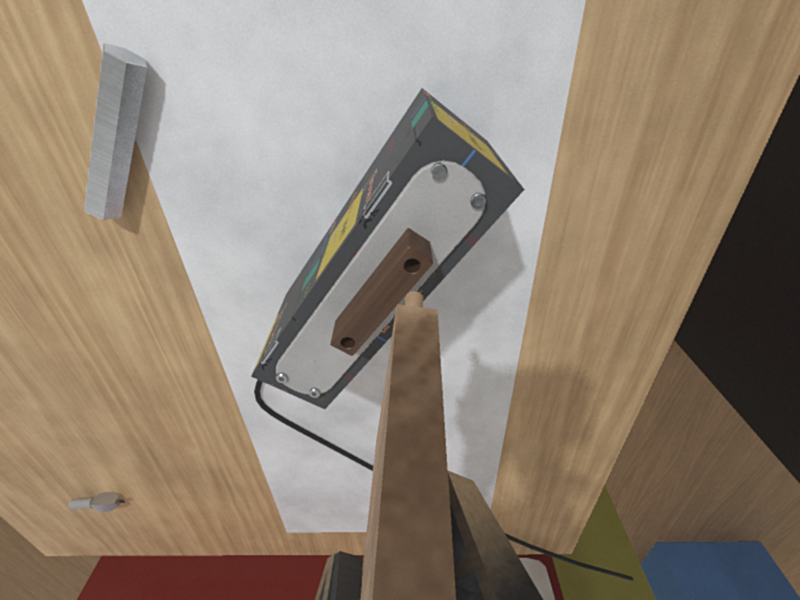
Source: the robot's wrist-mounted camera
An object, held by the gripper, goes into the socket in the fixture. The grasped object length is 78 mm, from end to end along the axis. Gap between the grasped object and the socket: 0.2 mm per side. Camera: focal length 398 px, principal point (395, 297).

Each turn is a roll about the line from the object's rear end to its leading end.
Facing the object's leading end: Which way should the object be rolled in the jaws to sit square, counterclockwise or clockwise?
counterclockwise

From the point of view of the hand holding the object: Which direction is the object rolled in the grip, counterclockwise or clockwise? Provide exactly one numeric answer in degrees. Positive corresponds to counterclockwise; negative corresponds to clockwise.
28

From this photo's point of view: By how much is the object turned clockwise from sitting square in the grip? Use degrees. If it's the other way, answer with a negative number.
-28

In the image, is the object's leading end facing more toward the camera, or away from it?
away
